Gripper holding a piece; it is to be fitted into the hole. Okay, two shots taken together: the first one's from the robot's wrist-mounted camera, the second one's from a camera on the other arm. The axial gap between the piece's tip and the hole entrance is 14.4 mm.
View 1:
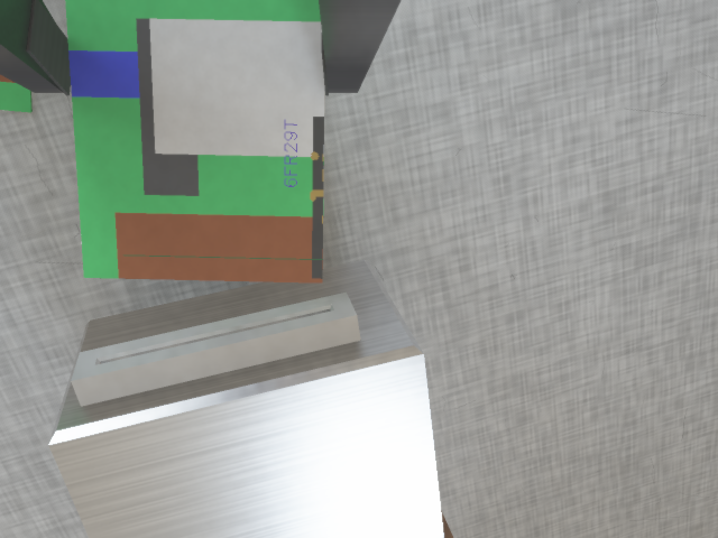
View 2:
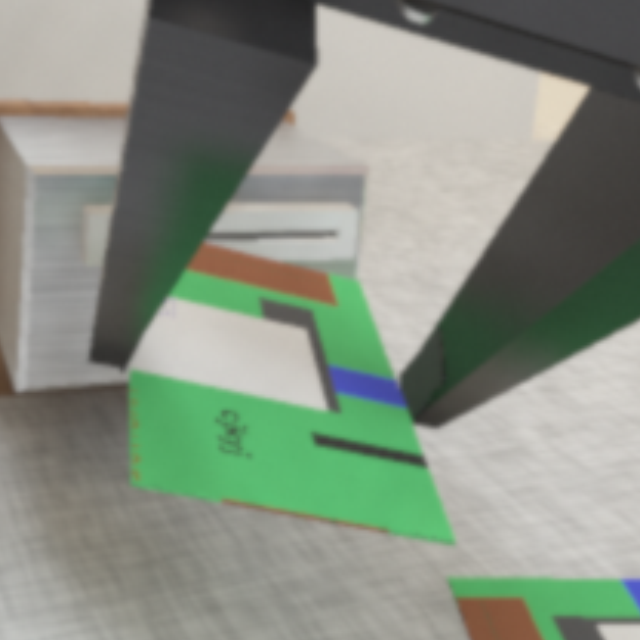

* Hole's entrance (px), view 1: [217, 333]
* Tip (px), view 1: [203, 280]
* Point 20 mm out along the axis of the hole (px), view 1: [197, 257]
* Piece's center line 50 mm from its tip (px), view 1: [196, 49]
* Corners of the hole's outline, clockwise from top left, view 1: [102, 358], [327, 306], [328, 310], [101, 362]
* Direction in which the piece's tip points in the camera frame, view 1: [-0.02, 0.98, 0.21]
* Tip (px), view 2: [247, 254]
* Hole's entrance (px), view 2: [228, 237]
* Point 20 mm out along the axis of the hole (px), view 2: [256, 262]
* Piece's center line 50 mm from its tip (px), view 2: [273, 383]
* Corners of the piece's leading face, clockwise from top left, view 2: [136, 224], [354, 279], [352, 282], [135, 228]
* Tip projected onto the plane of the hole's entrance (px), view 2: [228, 237]
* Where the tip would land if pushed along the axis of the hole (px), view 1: [217, 333]

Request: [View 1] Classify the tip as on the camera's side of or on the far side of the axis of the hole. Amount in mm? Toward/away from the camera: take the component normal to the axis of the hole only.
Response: Camera's side, 0.1 mm

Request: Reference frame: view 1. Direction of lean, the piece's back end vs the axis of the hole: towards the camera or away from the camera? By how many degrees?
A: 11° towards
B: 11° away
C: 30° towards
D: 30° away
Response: B

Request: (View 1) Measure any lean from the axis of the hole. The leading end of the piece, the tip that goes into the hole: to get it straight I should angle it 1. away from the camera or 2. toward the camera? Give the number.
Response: 1

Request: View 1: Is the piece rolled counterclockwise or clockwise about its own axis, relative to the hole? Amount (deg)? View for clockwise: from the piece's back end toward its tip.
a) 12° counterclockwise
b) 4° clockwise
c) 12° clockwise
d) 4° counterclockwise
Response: c

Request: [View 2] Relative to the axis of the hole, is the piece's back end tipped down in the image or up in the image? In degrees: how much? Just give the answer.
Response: Down, 10°

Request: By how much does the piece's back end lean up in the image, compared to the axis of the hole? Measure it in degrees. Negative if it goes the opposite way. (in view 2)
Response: -10
